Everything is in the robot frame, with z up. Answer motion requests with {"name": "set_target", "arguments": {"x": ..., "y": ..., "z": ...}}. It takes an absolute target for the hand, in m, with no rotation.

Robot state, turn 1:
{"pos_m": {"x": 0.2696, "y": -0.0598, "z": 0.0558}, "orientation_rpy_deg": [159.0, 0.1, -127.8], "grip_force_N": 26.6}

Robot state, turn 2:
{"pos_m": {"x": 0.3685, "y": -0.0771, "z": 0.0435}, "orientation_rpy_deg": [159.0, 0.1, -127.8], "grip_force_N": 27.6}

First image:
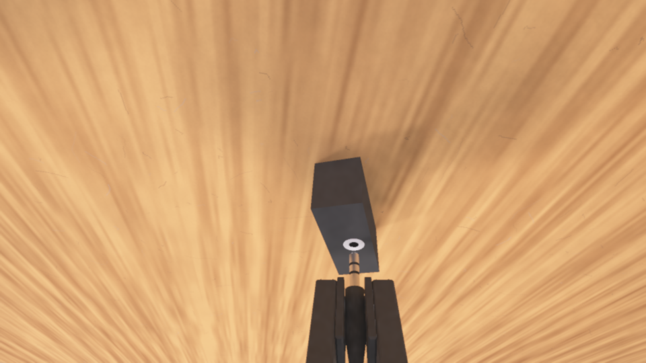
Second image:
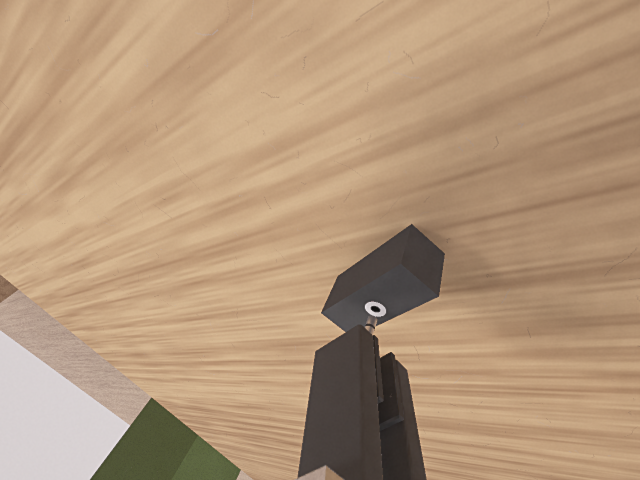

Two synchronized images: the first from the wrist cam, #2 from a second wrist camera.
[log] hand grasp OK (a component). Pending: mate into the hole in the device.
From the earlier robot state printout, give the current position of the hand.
{"x": 0.3685, "y": -0.0771, "z": 0.0435}

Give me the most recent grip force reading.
27.6 N

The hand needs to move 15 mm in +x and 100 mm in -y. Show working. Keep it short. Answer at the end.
Now at {"x": 0.3685, "y": -0.0771, "z": 0.0435}
Move by {"x": 0.0150, "y": -0.1000, "z": 0.0000}
x: 0.3685 + 0.0150 = 0.3835
y: -0.0771 - 0.1000 = -0.1771
z: 0.0435 + 0.0000 = 0.0435
Answer: {"name": "set_target", "arguments": {"x": 0.3835, "y": -0.1771, "z": 0.0435}}

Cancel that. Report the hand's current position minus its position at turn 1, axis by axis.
{"x": 0.0989, "y": -0.0173, "z": -0.0123}

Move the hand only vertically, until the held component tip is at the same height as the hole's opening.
{"name": "set_target", "arguments": {"x": 0.3685, "y": -0.0771, "z": 0.0394}}
